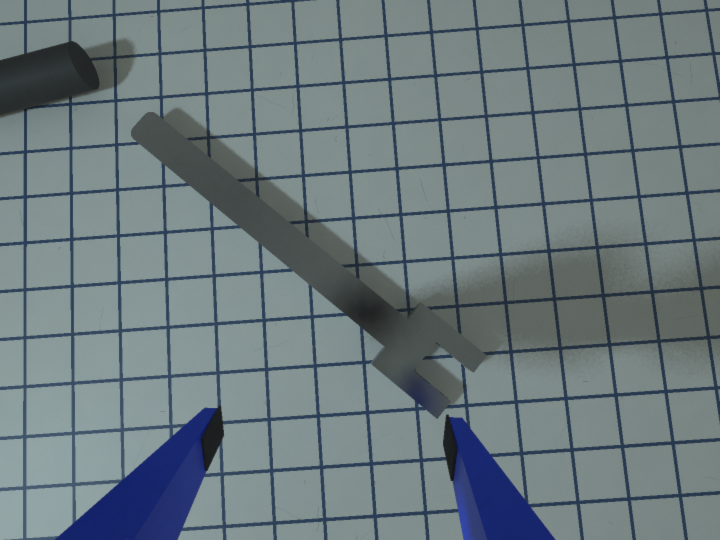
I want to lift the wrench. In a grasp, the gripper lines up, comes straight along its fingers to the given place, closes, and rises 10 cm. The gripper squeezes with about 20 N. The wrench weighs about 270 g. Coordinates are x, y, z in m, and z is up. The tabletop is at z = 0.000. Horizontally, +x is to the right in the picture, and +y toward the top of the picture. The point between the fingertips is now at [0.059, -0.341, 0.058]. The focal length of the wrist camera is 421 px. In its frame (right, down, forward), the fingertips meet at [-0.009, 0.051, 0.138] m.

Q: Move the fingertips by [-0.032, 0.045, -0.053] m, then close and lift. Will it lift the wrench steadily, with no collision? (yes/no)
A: no

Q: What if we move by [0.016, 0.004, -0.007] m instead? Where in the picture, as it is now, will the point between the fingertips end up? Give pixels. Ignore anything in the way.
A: [381, 407]

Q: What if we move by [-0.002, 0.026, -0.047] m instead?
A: [336, 334]

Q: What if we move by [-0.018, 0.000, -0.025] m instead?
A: [291, 407]

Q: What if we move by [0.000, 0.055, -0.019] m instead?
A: [337, 264]

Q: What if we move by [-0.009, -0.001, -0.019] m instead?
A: [312, 413]
